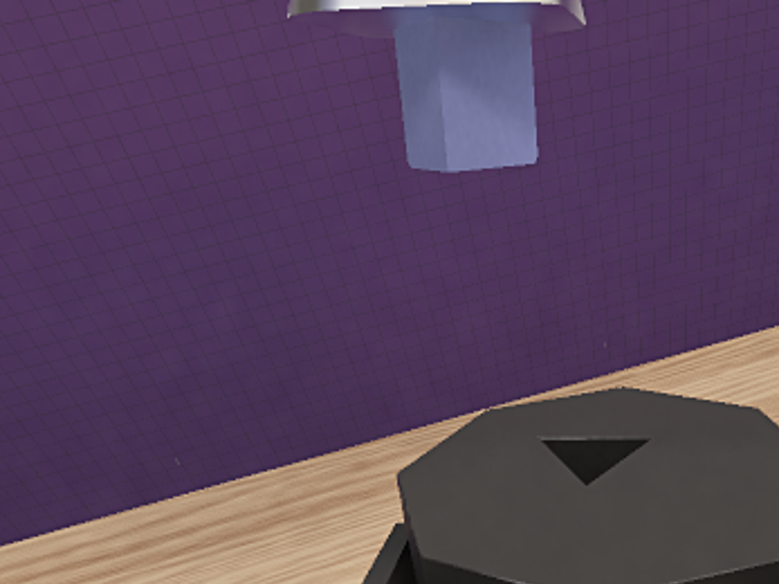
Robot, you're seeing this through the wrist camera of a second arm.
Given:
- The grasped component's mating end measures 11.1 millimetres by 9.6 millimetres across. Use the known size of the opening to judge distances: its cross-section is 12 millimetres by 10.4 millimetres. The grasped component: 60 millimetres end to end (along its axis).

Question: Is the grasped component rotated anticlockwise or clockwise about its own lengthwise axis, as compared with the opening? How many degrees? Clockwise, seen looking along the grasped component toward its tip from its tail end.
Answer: 1 degree anticlockwise
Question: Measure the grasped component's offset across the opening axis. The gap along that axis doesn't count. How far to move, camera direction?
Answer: 6.6 mm away from the camera.
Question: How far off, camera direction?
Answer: 6.6 mm too close to the camera.
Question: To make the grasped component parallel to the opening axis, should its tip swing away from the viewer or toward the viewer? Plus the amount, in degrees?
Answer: 8 degrees away
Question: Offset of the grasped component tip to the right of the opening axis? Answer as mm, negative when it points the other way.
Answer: -9.5
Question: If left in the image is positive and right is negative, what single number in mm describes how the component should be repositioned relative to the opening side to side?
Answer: -9.5 mm
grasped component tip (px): (465, 167)
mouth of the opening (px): (592, 452)
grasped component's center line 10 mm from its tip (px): (453, 29)
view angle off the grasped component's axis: 87 degrees
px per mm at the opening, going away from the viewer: 4.3
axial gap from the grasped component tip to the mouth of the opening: 30.0 mm
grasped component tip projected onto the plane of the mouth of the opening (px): (501, 489)
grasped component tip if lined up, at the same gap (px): (576, 146)
